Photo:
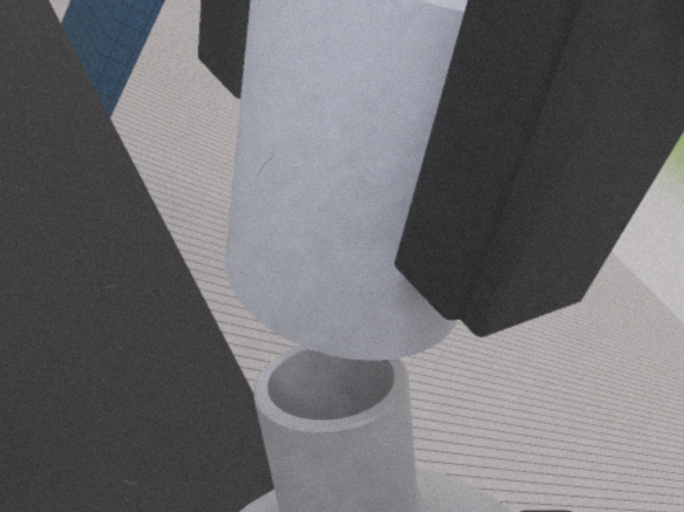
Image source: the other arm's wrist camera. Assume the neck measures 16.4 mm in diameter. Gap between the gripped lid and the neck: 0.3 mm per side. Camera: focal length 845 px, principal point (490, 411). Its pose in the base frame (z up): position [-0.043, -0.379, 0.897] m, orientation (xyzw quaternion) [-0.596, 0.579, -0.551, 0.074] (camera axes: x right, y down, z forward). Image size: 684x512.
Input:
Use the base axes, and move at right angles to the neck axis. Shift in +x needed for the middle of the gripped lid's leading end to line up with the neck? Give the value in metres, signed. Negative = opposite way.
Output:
0.0047

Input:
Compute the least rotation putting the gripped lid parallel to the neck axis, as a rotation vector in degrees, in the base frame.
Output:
[-15, 9, -7]

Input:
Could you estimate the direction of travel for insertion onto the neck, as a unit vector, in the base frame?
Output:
[0.00, -0.60, -0.80]

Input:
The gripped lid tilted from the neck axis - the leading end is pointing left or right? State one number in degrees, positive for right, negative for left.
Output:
-15

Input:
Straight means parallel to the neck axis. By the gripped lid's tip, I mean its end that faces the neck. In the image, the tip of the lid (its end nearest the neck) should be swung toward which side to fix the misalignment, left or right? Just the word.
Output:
right

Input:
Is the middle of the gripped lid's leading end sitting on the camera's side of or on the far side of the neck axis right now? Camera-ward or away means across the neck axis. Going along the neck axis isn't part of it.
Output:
Camera's side

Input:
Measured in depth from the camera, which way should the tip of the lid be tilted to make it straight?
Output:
Toward the camera

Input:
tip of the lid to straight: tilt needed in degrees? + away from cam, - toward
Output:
-11°
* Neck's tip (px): (331, 379)
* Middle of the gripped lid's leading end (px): (347, 278)
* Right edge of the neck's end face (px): (407, 370)
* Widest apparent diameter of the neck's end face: 156 px
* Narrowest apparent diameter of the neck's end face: 91 px
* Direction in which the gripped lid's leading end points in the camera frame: [-0.30, 0.66, 0.69]
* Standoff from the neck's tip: 0.0146 m
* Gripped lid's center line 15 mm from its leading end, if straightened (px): (328, 115)
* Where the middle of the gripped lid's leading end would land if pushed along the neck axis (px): (363, 402)
